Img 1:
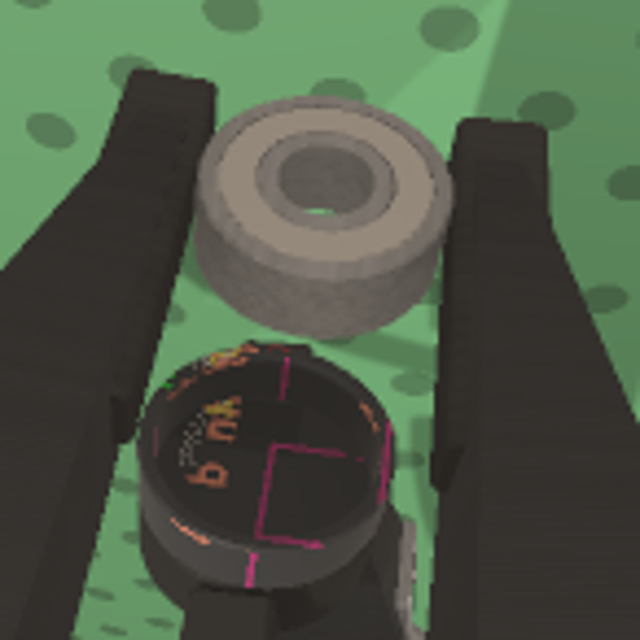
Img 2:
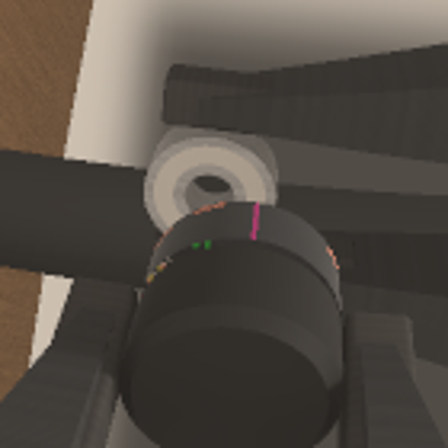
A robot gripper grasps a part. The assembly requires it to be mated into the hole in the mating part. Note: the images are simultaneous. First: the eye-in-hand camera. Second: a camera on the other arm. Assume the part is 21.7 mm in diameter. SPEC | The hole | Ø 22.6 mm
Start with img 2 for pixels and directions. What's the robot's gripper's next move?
Shift the part 7.2 mm right and 2.0 mm toward the camera. Then slide it straight in.
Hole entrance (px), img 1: (267, 442)
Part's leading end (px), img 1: (316, 242)
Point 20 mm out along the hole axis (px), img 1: (283, 337)
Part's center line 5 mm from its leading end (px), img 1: (322, 207)
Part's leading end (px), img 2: (209, 196)
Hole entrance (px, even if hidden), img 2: (244, 280)
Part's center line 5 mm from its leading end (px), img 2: (212, 182)
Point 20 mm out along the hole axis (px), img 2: (252, 210)
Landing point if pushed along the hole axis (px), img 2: (190, 283)
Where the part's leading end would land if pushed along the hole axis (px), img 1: (293, 388)
